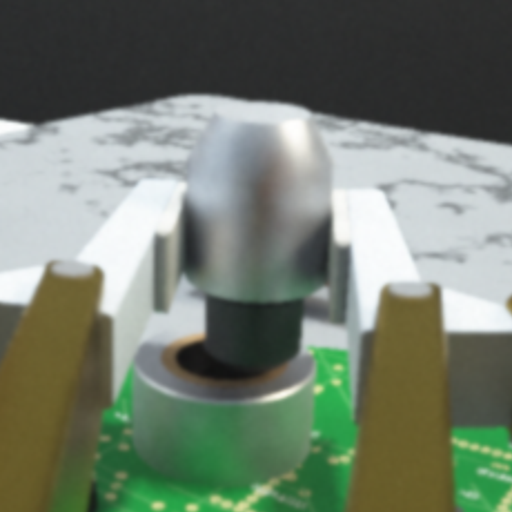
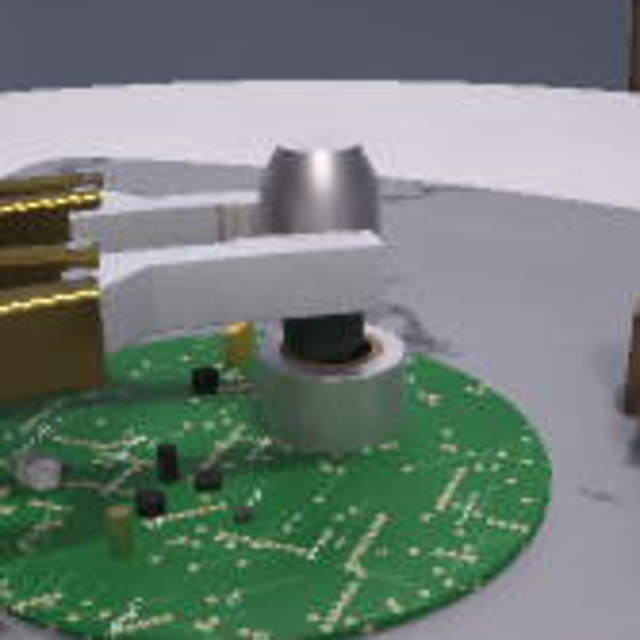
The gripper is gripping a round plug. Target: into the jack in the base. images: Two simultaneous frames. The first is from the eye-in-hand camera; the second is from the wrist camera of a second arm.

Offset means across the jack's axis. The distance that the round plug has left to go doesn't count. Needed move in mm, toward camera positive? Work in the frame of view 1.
-3 mm

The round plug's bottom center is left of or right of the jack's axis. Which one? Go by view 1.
right

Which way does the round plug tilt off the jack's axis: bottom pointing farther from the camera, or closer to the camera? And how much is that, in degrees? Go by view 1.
0°

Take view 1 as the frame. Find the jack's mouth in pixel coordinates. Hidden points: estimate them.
[224, 358]

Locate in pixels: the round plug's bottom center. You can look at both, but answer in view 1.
[252, 357]

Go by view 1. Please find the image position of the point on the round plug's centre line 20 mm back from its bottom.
[257, 236]

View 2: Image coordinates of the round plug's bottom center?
[323, 349]

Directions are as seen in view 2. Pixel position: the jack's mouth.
[331, 347]

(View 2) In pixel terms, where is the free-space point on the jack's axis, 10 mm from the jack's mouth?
[330, 297]

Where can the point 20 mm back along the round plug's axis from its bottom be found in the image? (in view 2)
[321, 245]

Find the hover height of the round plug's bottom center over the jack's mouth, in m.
0.002

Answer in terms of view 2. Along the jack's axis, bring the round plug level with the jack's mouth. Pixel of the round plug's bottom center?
[323, 357]

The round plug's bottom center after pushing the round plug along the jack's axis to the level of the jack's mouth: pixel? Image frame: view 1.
[251, 366]
